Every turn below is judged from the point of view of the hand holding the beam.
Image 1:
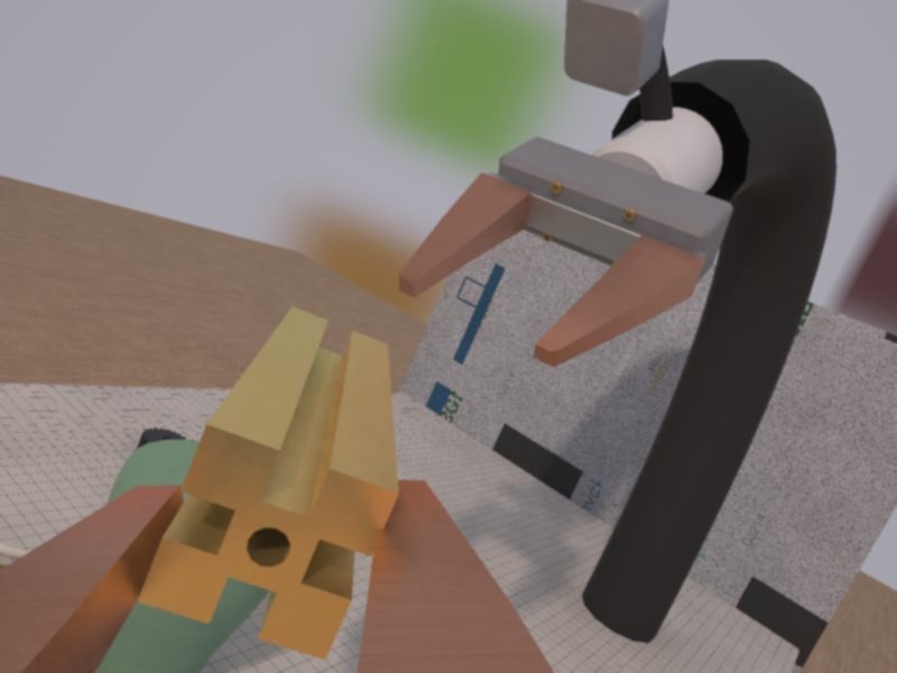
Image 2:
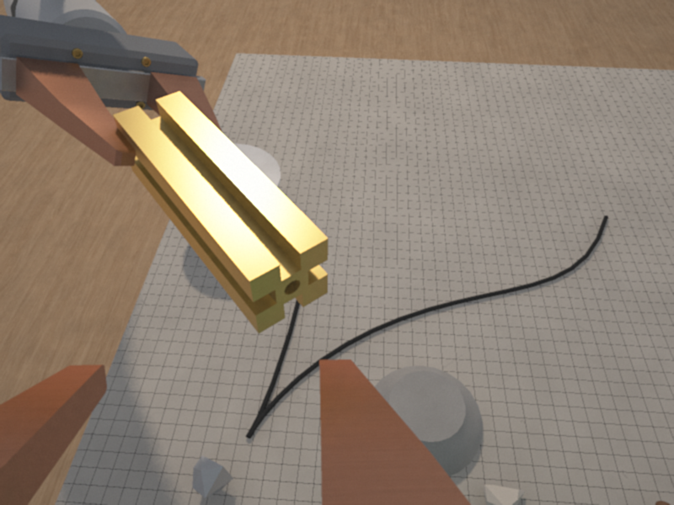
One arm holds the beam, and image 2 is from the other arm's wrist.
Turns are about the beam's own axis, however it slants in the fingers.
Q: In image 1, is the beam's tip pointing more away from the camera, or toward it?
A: away
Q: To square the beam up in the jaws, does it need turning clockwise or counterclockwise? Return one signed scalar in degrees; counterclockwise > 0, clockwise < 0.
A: 24
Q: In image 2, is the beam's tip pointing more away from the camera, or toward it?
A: toward
